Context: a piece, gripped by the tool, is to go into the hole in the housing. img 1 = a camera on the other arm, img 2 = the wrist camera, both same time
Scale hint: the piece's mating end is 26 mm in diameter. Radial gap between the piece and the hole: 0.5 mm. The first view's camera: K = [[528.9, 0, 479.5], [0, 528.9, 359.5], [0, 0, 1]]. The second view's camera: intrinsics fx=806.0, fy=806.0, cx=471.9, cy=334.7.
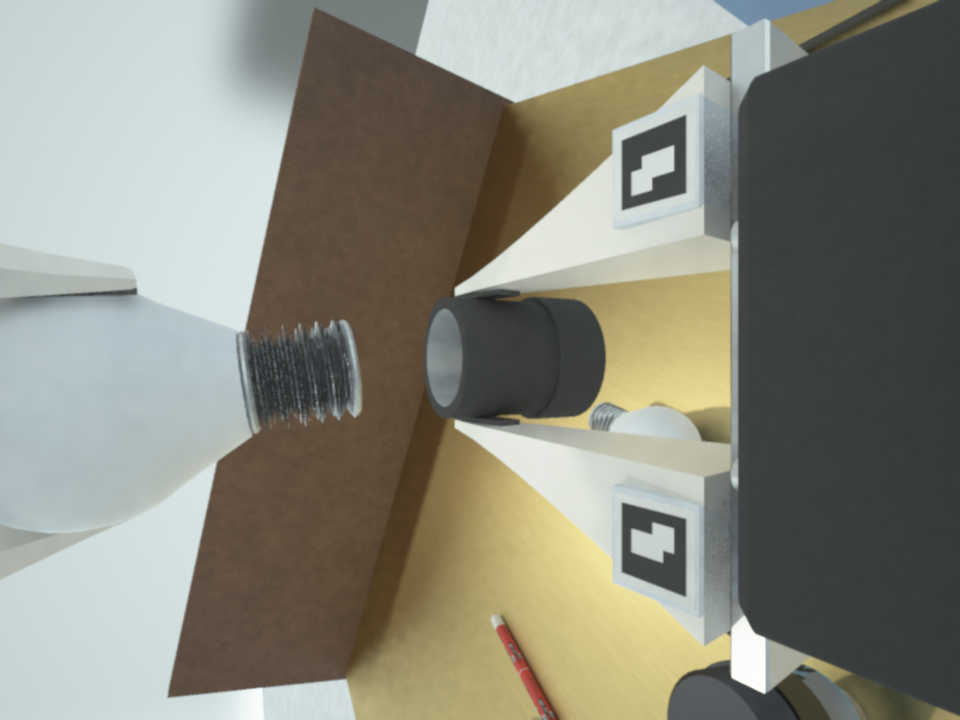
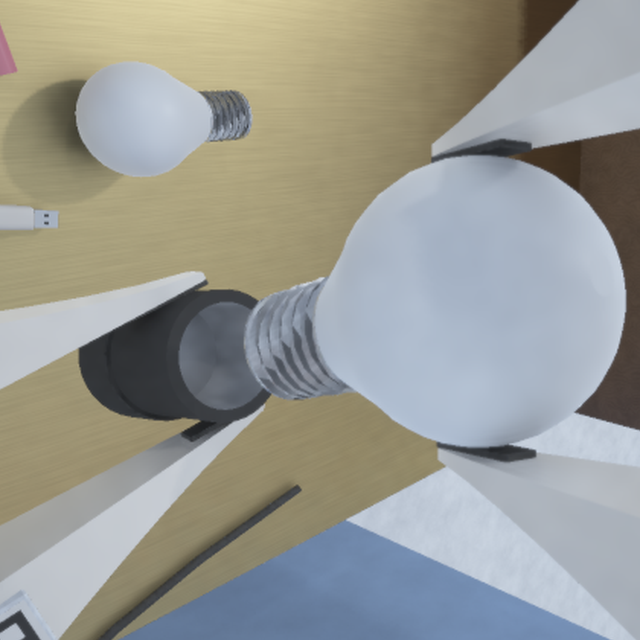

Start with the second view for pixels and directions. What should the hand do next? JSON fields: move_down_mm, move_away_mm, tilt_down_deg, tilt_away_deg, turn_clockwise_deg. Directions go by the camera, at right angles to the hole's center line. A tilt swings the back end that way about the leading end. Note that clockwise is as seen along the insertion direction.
{"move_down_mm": 2.6, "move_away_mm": 0.6, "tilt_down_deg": 9, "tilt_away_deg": 1, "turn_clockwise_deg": 0}

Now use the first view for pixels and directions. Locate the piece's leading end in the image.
(352, 367)

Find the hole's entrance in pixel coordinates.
(443, 357)

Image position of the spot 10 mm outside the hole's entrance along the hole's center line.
(408, 357)

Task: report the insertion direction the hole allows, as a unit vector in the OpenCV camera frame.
[0.91, 0.00, 0.42]

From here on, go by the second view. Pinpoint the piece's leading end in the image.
(288, 346)

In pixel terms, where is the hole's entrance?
(228, 355)

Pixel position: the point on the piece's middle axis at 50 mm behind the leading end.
(447, 309)

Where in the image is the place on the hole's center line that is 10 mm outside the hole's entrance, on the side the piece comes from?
(251, 356)

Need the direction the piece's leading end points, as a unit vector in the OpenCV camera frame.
[-0.76, 0.15, 0.63]

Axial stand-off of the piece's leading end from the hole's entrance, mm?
24.8 mm

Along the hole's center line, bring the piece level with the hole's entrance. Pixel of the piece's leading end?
(226, 345)

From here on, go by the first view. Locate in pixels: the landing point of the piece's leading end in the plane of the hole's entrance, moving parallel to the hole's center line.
(442, 367)

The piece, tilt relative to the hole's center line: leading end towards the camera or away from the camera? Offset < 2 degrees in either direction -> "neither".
towards

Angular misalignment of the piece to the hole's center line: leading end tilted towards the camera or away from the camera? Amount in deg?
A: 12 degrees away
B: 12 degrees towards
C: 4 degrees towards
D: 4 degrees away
C
